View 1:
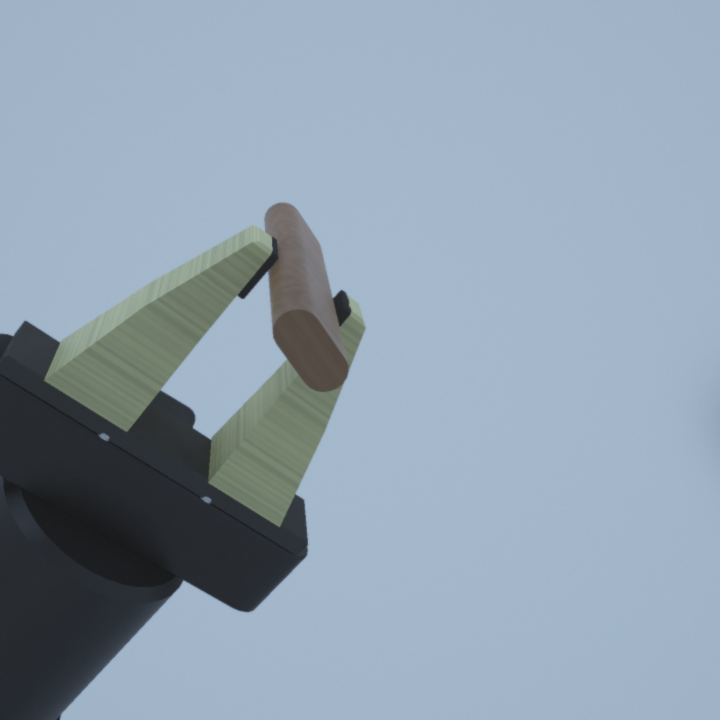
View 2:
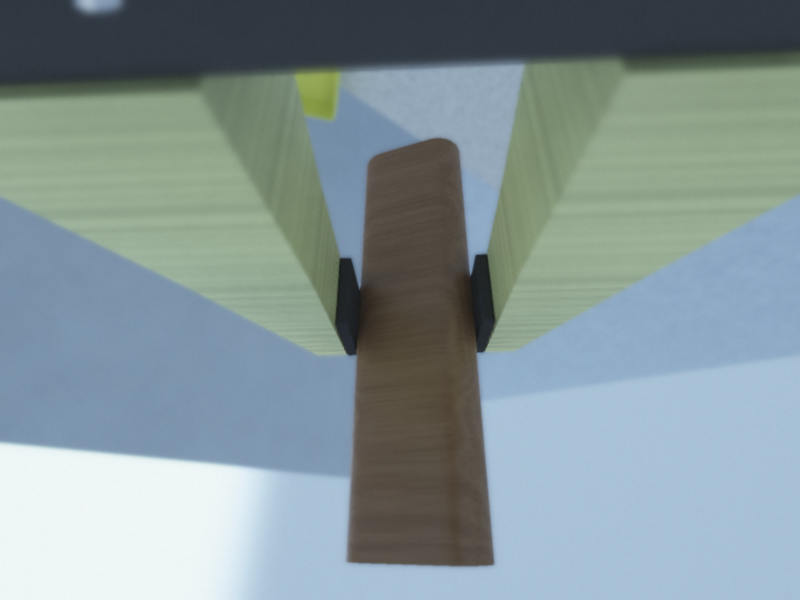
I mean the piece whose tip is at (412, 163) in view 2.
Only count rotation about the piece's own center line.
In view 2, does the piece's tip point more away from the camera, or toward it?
away
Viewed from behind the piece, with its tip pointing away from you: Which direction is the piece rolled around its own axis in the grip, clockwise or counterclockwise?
counterclockwise
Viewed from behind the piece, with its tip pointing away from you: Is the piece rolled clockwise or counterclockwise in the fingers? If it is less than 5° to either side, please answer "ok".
counterclockwise
